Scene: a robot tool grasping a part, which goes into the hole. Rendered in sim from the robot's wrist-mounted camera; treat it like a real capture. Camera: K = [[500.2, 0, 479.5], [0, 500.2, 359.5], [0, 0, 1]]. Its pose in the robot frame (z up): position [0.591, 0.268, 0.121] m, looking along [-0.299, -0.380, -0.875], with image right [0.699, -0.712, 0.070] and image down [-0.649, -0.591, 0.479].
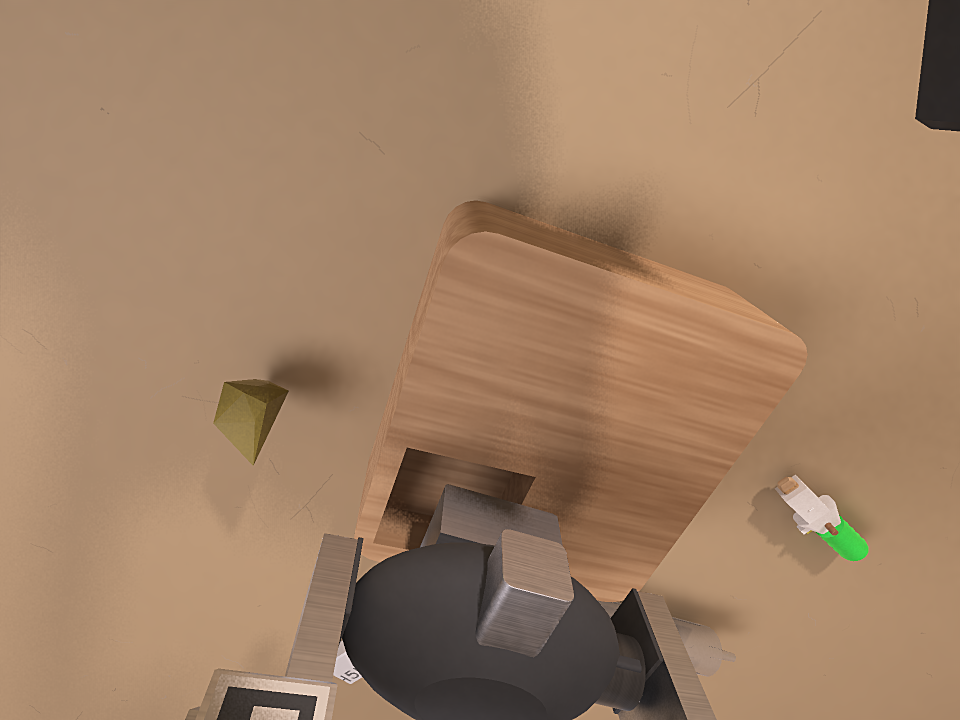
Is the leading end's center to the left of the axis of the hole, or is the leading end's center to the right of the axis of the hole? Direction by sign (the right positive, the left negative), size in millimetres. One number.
+7.2
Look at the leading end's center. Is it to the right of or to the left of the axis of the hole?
right
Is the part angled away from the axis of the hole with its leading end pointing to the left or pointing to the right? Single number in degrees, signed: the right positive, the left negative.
+4
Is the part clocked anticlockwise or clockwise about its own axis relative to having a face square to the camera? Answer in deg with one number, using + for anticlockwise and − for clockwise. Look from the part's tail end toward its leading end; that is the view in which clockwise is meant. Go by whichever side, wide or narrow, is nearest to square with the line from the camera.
-19
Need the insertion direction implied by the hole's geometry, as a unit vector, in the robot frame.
[0.00, 0.00, -1.00]
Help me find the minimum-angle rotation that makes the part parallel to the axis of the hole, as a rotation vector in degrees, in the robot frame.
[5, 1, 0]
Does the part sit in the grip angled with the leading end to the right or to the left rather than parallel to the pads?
right
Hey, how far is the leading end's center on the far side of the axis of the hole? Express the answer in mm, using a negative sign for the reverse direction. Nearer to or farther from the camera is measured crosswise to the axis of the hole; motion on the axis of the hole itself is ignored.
+6.8
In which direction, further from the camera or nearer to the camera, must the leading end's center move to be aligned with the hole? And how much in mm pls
nearer, 6.8 mm
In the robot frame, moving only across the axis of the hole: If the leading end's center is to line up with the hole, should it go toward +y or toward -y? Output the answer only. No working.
+y
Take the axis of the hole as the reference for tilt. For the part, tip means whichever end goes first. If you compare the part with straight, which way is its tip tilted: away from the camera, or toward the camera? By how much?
Away from the camera, 3 degrees
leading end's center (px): (482, 538)
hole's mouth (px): (452, 511)
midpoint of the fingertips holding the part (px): (490, 594)
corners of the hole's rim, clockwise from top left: (406, 447), (535, 477), (490, 564), (372, 543)
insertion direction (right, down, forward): [-0.07, -0.48, 0.88]
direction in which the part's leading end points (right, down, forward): [0.01, -0.44, 0.90]
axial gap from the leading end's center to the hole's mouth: 3.2 mm
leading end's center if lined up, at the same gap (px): (452, 520)
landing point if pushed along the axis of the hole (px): (481, 528)
